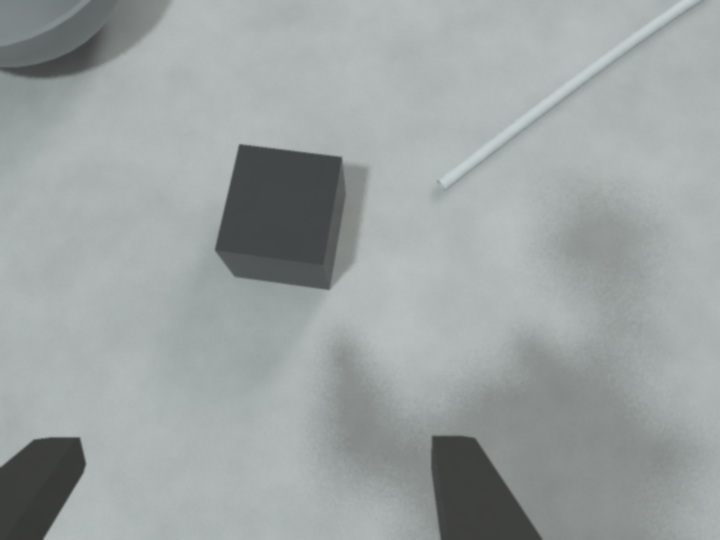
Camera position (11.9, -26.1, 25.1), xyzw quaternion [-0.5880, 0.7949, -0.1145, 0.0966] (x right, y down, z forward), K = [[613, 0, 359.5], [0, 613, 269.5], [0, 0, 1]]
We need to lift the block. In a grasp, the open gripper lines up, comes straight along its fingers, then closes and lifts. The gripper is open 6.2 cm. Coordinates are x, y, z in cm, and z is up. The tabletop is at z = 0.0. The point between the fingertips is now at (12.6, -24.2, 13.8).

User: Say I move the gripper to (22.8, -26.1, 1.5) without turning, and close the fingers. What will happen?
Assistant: It's held firmly, and lifts cleanly.

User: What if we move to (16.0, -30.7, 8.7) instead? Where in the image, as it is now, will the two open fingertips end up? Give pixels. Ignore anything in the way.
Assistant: (373, 263) and (594, 262)

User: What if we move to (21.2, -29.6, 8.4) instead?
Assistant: (291, 123) and (492, 120)

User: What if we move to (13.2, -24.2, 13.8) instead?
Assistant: (77, 416) and (420, 415)

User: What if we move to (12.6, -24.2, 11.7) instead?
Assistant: (128, 452) and (422, 451)

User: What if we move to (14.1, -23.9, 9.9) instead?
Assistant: (133, 394) and (385, 393)

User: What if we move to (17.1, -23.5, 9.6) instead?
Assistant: (103, 291) and (337, 289)

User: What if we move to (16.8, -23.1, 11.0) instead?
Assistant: (64, 291) and (321, 289)

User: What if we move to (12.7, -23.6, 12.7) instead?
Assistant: (79, 457) and (396, 456)
